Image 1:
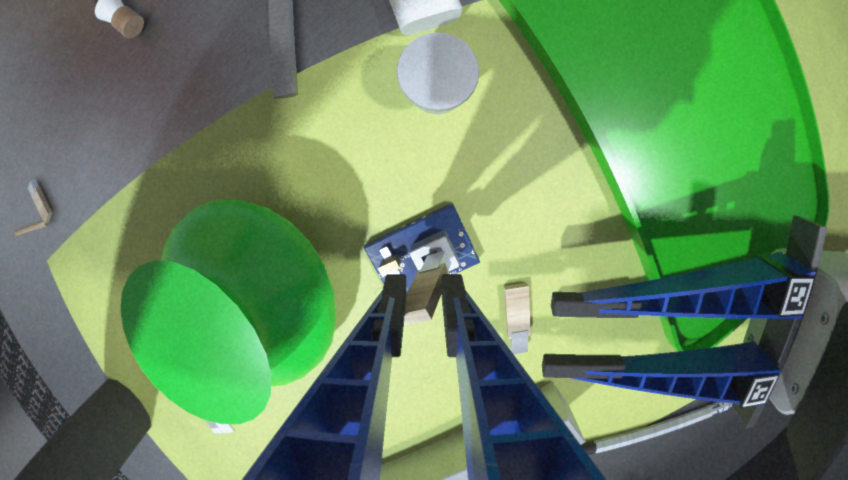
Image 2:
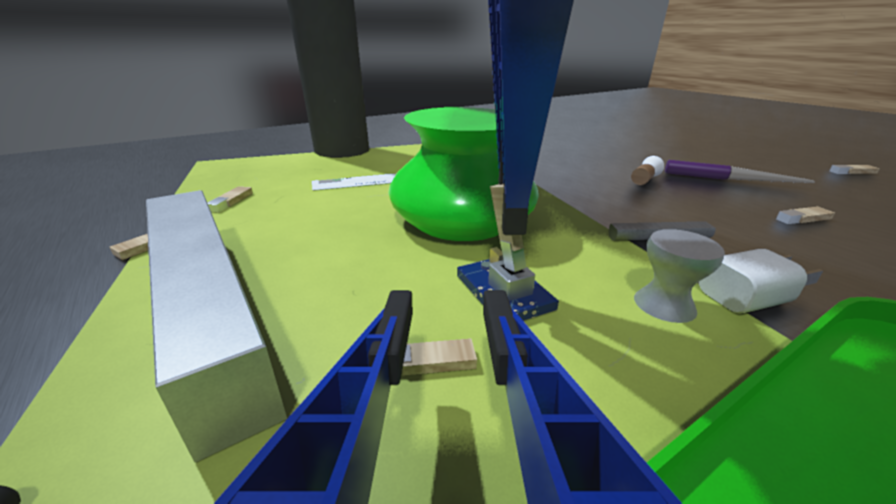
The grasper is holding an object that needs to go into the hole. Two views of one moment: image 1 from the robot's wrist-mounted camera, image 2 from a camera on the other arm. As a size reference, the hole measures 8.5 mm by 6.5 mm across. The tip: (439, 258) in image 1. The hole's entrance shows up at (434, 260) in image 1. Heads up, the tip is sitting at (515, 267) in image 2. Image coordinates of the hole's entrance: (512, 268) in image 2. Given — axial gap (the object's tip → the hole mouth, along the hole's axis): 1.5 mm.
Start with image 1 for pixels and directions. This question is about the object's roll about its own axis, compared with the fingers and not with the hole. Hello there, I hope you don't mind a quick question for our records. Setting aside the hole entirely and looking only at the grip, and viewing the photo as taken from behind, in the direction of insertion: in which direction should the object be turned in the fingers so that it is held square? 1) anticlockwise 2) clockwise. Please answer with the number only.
2

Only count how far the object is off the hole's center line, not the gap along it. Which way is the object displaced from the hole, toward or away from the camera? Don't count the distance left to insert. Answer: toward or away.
toward

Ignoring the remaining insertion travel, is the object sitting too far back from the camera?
No.

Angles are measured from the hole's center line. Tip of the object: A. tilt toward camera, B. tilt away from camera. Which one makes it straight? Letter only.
B

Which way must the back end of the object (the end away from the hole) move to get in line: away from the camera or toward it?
Toward it

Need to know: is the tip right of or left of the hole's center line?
Right

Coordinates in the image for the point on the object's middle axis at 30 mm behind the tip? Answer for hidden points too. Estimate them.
(416, 310)

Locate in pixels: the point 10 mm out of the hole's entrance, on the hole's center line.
(434, 269)

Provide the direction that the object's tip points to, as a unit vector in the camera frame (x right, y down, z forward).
[0.27, -0.47, 0.84]

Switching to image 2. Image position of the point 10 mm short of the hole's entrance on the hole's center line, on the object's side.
(514, 247)

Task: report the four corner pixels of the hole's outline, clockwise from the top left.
(499, 265), (513, 262), (524, 271), (511, 275)

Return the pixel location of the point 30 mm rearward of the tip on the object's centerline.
(502, 194)

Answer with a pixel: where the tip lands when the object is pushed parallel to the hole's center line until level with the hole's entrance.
(515, 271)

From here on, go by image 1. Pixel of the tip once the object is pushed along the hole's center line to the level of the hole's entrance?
(439, 257)

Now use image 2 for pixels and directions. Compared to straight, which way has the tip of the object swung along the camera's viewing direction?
Toward the camera

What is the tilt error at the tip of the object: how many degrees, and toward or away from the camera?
12° toward the camera
